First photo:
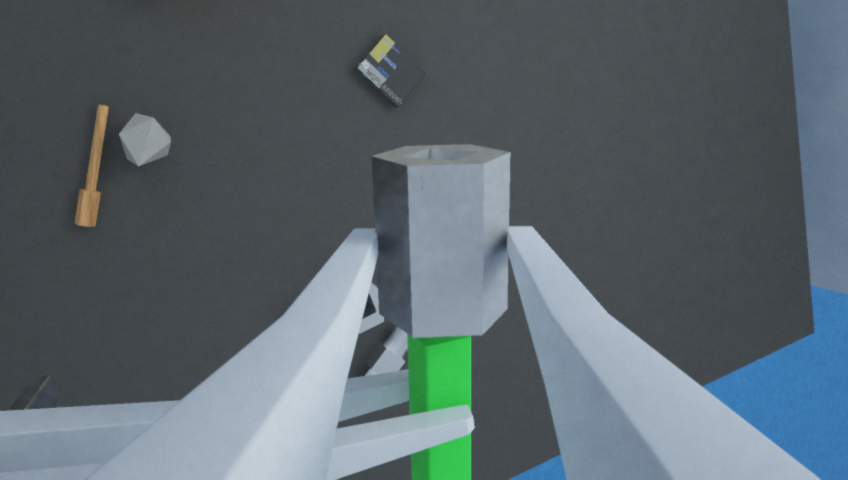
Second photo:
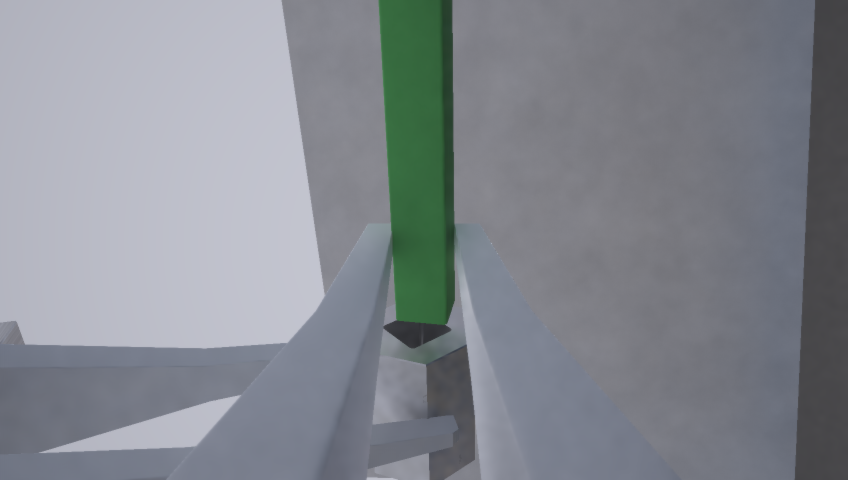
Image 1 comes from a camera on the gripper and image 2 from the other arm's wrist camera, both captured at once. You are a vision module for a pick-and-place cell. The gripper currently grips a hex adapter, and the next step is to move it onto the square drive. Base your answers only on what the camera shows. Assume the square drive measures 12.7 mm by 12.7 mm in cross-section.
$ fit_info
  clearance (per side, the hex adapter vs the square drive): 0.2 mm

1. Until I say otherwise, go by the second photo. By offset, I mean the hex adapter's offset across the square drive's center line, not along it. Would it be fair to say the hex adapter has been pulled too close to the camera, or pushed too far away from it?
pushed
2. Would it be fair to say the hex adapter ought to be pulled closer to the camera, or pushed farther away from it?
pulled
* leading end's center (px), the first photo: (443, 312)
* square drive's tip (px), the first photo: (438, 331)
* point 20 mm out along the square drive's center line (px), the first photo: (437, 256)
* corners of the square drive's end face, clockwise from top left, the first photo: (405, 326), (450, 317), (472, 336), (425, 346)
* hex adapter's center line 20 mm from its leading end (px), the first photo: (442, 234)
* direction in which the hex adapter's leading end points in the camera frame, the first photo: [0.02, 0.95, 0.30]
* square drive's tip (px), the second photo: (426, 309)
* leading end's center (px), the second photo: (416, 328)
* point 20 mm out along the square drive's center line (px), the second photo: (428, 374)
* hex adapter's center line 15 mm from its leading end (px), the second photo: (418, 376)
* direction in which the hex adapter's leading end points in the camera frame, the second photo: [-0.03, -0.91, -0.42]
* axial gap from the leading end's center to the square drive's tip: 6.2 mm
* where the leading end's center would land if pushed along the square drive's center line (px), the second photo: (416, 307)
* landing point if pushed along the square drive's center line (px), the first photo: (443, 335)
